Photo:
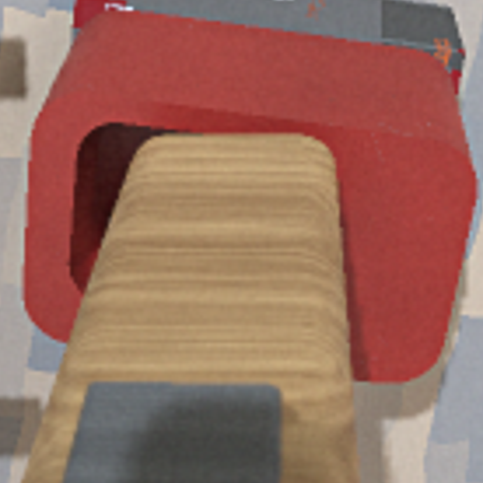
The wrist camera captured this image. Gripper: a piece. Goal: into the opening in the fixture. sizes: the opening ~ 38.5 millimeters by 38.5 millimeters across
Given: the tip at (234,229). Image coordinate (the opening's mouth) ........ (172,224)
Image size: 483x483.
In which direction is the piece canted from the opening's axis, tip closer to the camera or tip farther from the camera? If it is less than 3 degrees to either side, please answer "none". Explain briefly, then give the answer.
Tip at (234,229)
50 mm back along its center line: (219,358)
If it were straight, that would be at (216,388)
The difference has a component of 28.5 px closer to the camera
At about 5.73 px/mm, that's 28.5 / 5.73 = 5.0 mm
Its back end leans asin(5.0 / 50) = 6° that way, so its tip points farther from the camera
Final answer: Farther
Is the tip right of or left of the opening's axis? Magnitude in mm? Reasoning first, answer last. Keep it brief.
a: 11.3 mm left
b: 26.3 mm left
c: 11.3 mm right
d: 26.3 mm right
Tip at (234,229), opening at (172,224)
Gap along the axis ≈ 12.3 mm
Pushed straight in, it lands at (238,198)
Its miss has a component of 60.4 px right
Scale that way ≈ 5.34 px/mm
Offset = 60.4 / 5.34 = 11.3 mm
Final answer: c
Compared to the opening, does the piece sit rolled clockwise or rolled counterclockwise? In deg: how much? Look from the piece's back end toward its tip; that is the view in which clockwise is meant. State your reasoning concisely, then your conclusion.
Across its tip, its midline runs from (141,228) to (328,229)
Matched to the opening, that would run from (141,216) to (327,241)
So it's rolled about 8° counterclockwise
Final answer: 8 degrees counterclockwise
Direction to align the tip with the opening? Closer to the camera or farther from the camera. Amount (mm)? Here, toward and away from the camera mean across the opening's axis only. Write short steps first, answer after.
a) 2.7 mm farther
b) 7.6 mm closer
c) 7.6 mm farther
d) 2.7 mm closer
Tip at (234,229), opening at (172,224)
Gap along the axis ≈ 12.3 mm
Pushed straight in, it lands at (238,198)
Its miss has a component of 36.1 px closer to the camera
Scale that way ≈ 4.76 px/mm
Offset = 36.1 / 4.76 = 7.6 mm
Final answer: c
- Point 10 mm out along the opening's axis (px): (167,249)
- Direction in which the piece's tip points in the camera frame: [-0.06, -0.36, 0.93]
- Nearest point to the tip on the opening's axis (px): (166,255)
